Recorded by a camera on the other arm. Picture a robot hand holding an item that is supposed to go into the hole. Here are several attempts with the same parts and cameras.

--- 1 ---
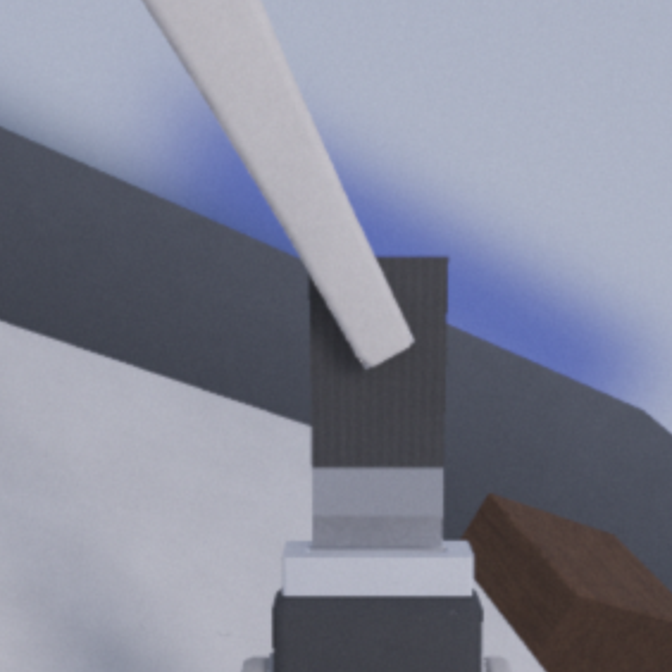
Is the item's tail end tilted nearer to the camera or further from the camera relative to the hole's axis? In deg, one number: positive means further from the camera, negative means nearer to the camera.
0
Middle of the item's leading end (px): (377, 546)
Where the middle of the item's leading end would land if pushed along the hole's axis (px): (377, 548)

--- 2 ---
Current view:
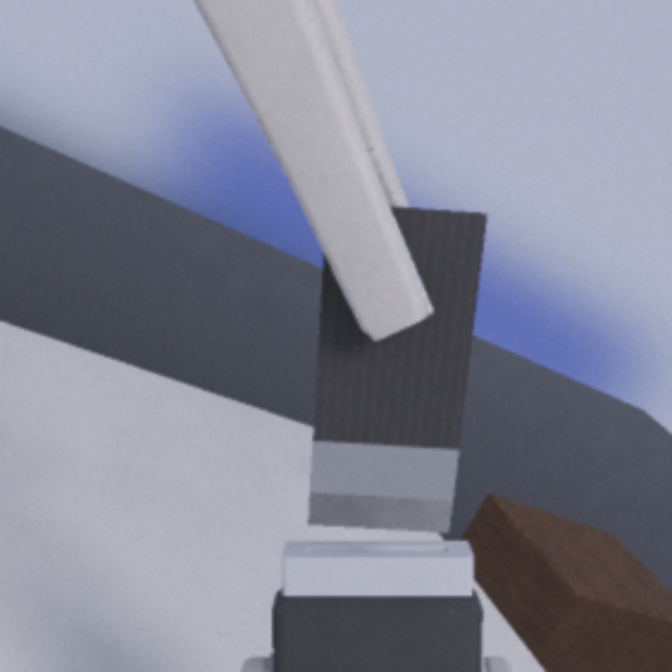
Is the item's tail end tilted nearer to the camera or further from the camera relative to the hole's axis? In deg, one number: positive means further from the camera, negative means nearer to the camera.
-9
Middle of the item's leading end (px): (378, 527)
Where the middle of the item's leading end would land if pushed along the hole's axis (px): (378, 572)

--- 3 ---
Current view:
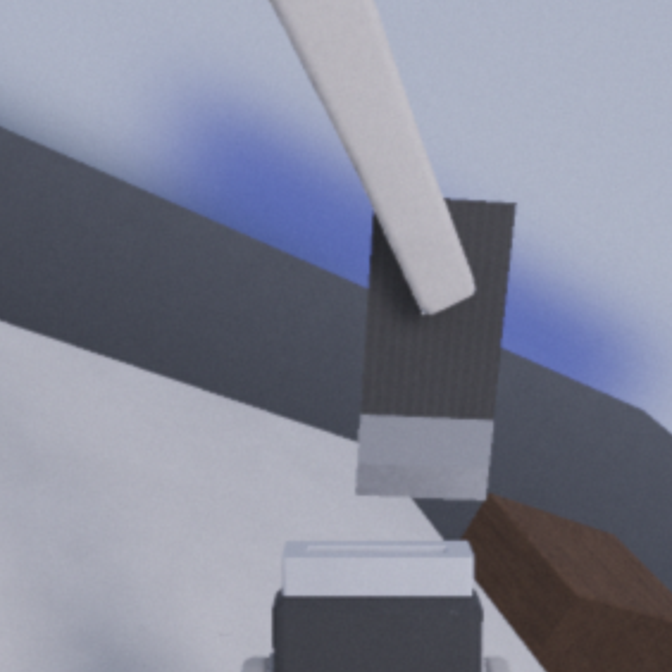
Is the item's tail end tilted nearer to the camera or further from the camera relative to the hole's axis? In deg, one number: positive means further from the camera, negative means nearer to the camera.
-3
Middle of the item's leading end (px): (420, 496)
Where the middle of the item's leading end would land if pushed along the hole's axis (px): (419, 548)

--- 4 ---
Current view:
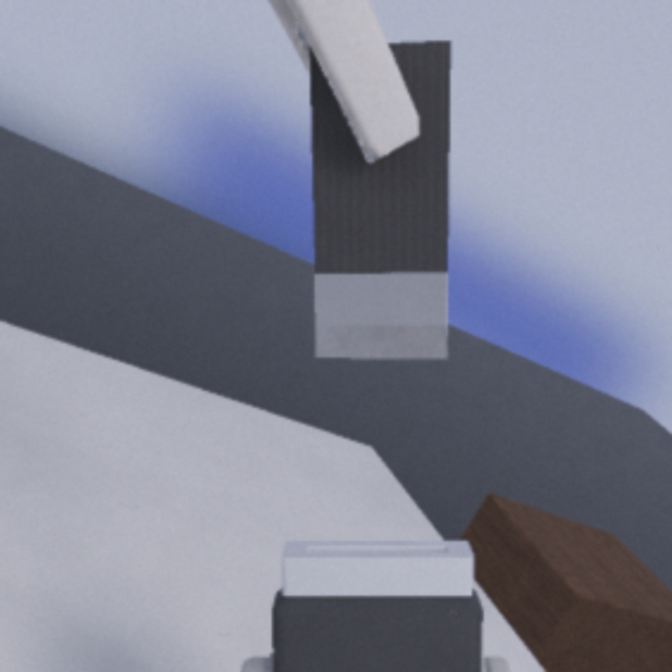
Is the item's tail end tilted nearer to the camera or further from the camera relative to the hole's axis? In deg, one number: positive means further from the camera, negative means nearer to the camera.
-1
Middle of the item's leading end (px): (381, 357)
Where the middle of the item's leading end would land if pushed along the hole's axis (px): (380, 539)

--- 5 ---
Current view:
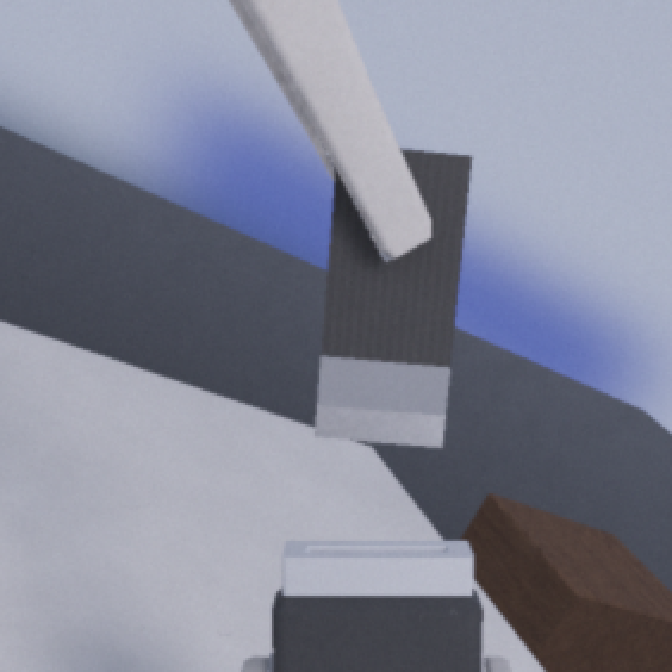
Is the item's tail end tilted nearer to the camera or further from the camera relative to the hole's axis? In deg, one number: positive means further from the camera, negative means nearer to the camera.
3
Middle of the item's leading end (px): (378, 441)
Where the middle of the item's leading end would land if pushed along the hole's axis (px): (377, 538)

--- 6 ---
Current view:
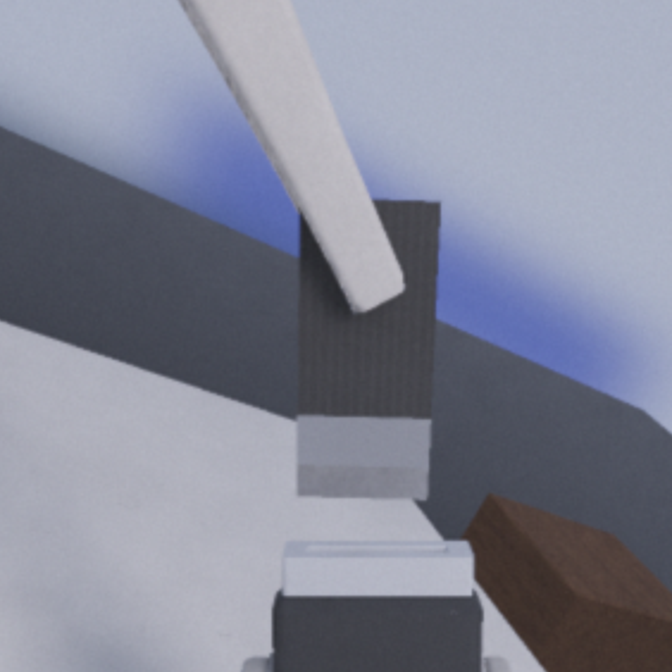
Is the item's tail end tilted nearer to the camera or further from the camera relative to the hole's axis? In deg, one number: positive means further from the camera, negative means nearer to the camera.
0
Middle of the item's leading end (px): (361, 497)
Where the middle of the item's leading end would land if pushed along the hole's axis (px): (361, 548)

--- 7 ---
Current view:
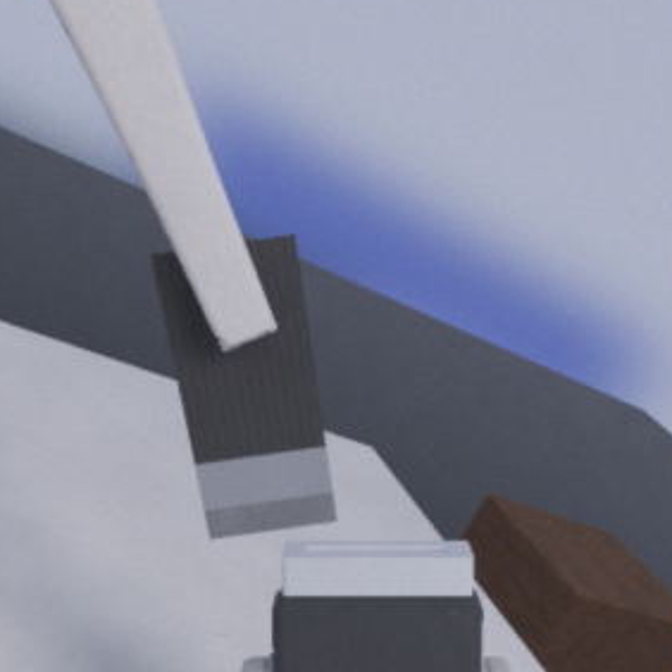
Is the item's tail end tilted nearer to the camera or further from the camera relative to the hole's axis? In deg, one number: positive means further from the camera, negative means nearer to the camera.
-10
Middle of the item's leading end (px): (273, 529)
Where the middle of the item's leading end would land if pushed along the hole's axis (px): (274, 546)

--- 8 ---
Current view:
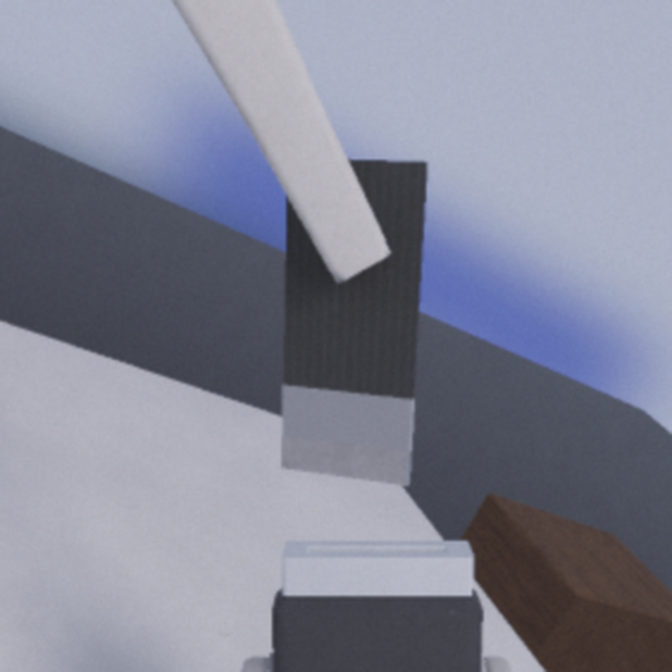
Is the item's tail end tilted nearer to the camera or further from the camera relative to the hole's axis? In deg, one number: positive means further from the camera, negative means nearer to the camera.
-3
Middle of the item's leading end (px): (344, 475)
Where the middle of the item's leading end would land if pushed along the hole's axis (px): (344, 558)
